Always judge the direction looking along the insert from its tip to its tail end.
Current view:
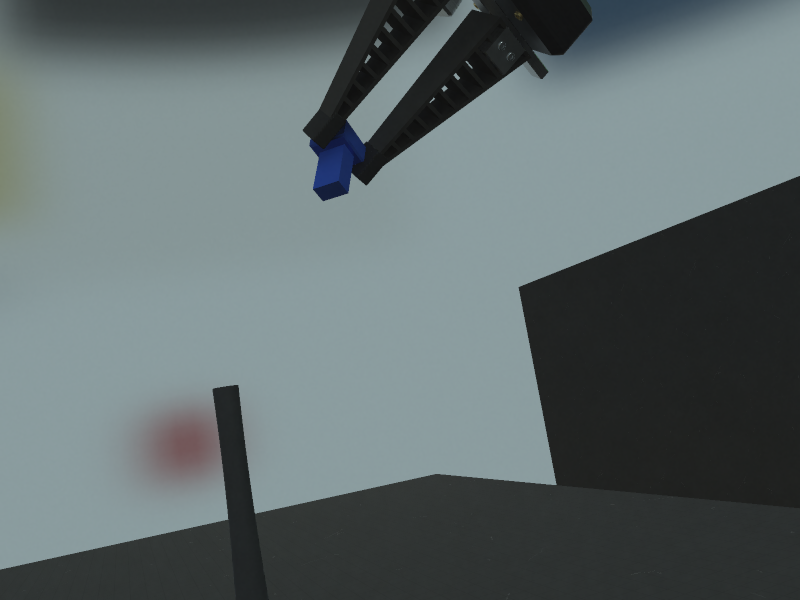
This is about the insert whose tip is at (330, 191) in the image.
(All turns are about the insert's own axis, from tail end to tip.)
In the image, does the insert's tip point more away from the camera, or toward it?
Toward
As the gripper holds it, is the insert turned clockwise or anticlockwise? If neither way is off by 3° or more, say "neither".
Clockwise
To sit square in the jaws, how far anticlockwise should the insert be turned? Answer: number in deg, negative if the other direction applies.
13
